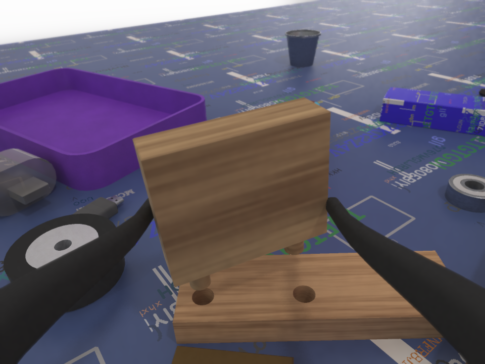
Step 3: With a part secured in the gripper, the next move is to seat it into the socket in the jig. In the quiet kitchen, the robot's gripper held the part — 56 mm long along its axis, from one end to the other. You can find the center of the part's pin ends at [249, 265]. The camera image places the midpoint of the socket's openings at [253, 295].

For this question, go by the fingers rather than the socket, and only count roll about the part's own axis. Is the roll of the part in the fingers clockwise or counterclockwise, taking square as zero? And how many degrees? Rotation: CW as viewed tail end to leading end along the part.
22.3° counterclockwise

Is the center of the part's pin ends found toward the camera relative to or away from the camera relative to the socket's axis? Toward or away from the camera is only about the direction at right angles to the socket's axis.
away

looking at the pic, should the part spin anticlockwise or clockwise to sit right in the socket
clockwise

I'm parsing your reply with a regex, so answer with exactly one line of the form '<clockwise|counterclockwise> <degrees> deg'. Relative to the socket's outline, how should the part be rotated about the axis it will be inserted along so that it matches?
clockwise 22.3 deg

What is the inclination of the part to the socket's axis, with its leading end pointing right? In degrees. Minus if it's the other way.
+3.3

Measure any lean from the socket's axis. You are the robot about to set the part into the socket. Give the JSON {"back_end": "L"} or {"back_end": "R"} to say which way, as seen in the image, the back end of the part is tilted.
{"back_end": "L"}

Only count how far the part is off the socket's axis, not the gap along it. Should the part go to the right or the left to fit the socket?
It should go to the right.

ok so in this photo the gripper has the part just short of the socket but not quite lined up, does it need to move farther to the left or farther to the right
farther to the right

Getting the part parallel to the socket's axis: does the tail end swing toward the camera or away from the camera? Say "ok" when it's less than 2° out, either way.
ok

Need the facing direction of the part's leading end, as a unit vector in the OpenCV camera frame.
[0.09, 0.85, 0.52]

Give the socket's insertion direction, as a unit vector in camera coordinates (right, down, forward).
[0.04, 0.85, 0.52]

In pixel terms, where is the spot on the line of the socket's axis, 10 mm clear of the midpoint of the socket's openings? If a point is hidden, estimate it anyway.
[252, 275]

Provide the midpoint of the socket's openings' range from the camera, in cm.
14.4 cm

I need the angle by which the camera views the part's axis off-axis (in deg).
45.8

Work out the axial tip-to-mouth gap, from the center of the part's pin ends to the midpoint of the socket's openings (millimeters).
9.7

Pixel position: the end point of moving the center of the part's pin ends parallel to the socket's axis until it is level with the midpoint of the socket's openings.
[249, 284]

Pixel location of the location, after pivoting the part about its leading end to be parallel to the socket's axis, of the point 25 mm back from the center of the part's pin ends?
[247, 209]

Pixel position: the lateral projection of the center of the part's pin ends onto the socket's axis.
[252, 275]
